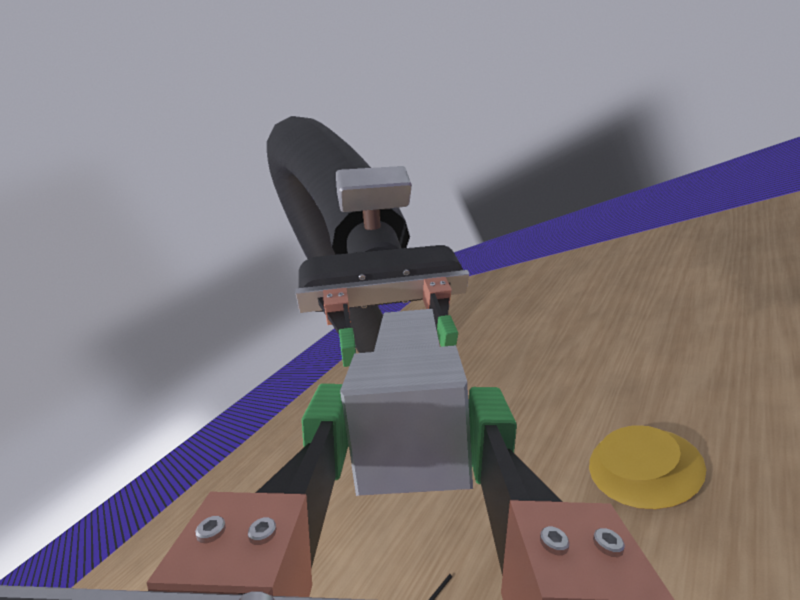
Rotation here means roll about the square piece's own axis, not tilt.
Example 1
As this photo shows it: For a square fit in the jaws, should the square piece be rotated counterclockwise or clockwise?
Clockwise

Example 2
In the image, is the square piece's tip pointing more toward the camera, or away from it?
Away
